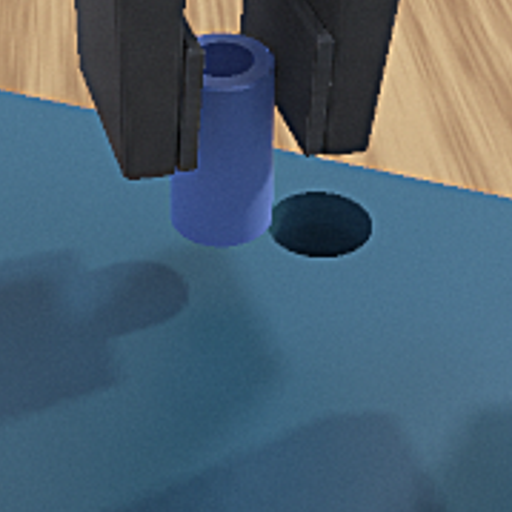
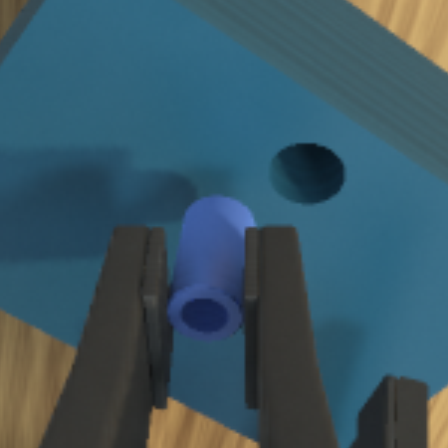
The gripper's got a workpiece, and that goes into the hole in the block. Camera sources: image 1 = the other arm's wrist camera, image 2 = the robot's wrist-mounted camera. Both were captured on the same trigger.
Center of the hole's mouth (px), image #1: [319, 223]
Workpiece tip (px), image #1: [221, 214]
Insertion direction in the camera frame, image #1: [0.00, 0.88, 0.48]
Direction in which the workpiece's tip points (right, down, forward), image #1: [0.00, 0.88, 0.48]
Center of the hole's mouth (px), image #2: [306, 174]
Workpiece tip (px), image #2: [219, 223]
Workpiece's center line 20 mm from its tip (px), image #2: [204, 315]
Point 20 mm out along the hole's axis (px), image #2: [302, 258]
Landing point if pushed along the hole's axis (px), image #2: [224, 193]
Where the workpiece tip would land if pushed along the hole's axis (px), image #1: [220, 269]
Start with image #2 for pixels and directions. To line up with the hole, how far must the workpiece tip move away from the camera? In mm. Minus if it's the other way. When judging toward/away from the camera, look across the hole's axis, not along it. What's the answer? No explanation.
-5.7
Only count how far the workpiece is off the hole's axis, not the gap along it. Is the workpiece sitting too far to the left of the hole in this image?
Yes
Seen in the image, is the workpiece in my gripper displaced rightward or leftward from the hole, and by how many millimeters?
Leftward, 12.9 mm
